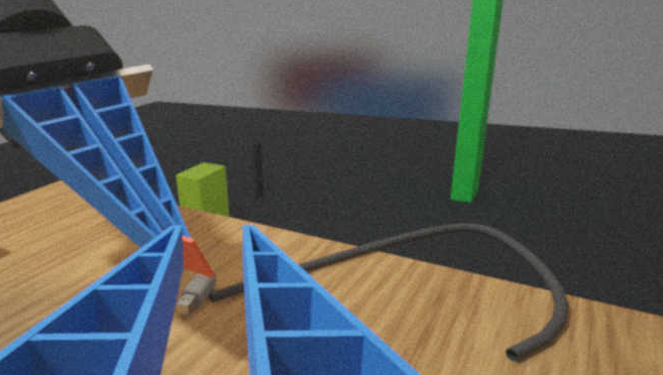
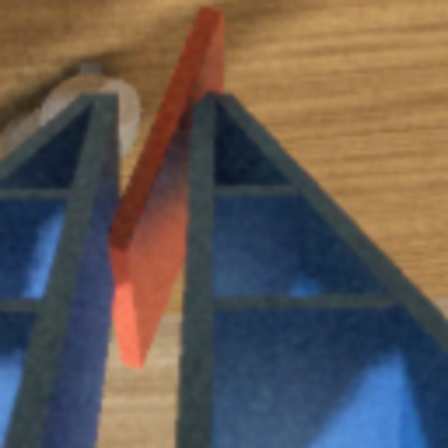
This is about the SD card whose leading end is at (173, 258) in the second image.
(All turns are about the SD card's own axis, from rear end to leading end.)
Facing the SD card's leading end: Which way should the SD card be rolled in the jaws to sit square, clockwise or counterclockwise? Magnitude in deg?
clockwise, 20 degrees
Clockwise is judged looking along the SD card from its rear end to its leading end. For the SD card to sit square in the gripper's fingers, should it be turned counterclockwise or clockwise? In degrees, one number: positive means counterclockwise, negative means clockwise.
+20
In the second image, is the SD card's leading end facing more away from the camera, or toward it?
away
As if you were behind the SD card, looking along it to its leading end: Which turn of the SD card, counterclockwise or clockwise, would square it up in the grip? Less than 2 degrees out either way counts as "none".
counterclockwise
